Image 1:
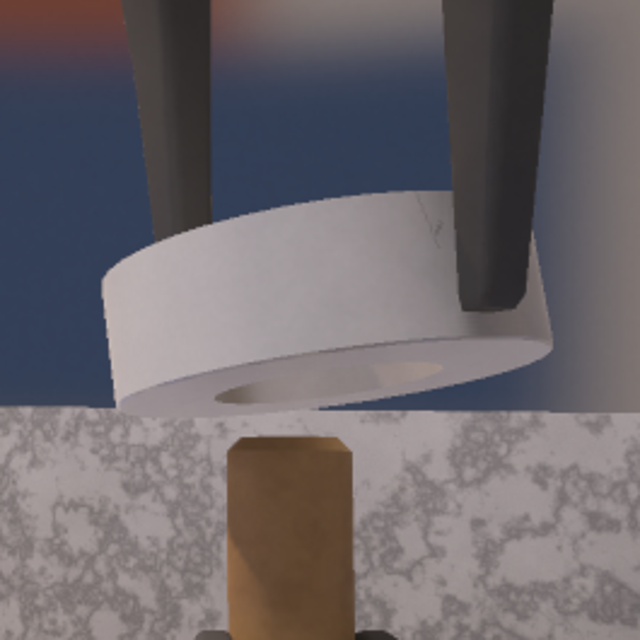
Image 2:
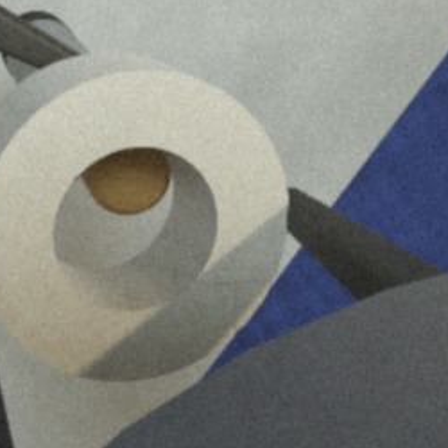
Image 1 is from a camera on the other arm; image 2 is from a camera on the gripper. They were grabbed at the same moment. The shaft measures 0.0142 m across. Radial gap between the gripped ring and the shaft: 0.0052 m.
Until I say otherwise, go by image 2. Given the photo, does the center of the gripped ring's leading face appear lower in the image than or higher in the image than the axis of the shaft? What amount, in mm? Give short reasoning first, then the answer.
Leading end at (99, 195), shaft at (131, 180)
Gap along the axis ≈ 5.7 mm
Pushed straight on, it lands at (91, 181)
Its miss has a component of 1.3 px down in the image
Scale that way ≈ 5.65 px/mm
Offset = 1.3 / 5.65 = 0.2 mm
Answer: 0.2 mm lower
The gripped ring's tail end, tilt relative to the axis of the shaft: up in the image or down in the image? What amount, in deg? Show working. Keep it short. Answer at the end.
Leading end at (99, 195)
10 mm back along its center line: (124, 219)
If it were straight, that would be at (116, 223)
The difference has a component of 4.5 px up in the image
At about 6.28 px/mm, that's 4.5 / 6.28 = 0.7 mm
Its tail end leans asin(0.7 / 10) = 4° that way, so its leading end points down in the image
Answer: 4° up
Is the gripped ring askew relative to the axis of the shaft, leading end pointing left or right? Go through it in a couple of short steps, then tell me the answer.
Leading end at (99, 195)
10 mm back along its center line: (124, 219)
If it were straight, that would be at (116, 223)
The difference has a component of 8.0 px right
At about 6.75 px/mm, that's 8.0 / 6.75 = 1.2 mm
Its tail end leans asin(1.2 / 10) = 7° that way, so its leading end points left
Answer: left
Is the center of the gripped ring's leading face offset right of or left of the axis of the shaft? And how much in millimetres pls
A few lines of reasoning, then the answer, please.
Leading end at (99, 195), shaft at (131, 180)
Gap along the axis ≈ 5.7 mm
Pushed straight on, it lands at (91, 181)
Its miss has a component of 40.6 px left
Scale that way ≈ 6.01 px/mm
Offset = 40.6 / 6.01 = 6.8 mm
Answer: 6.8 mm left
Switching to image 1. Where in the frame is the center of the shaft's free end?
(288, 437)
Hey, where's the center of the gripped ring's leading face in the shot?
(325, 384)
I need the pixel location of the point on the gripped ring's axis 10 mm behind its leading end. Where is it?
(312, 297)
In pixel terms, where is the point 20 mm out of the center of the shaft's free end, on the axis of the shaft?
(286, 266)
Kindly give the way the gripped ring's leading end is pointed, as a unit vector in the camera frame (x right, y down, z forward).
[0.11, 0.98, -0.16]
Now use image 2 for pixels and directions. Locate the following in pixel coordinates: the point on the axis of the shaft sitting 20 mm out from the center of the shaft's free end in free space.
(171, 235)
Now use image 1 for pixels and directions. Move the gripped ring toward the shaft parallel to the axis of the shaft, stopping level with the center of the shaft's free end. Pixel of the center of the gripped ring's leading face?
(326, 436)
